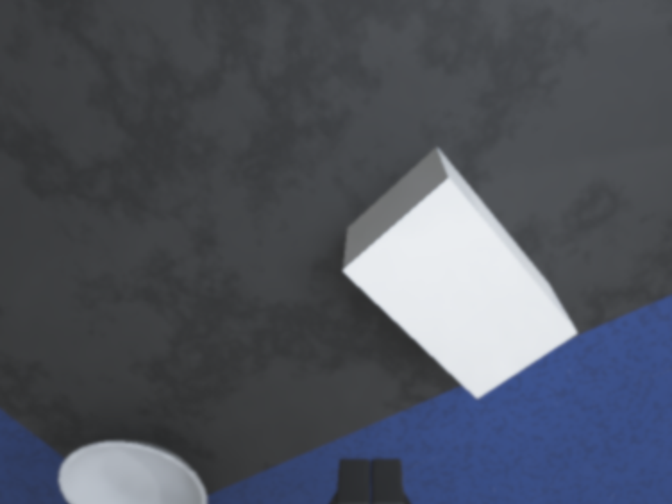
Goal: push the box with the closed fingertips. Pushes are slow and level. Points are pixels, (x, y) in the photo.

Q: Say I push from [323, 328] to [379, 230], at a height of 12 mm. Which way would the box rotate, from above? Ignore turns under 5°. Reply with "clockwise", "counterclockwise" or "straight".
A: clockwise
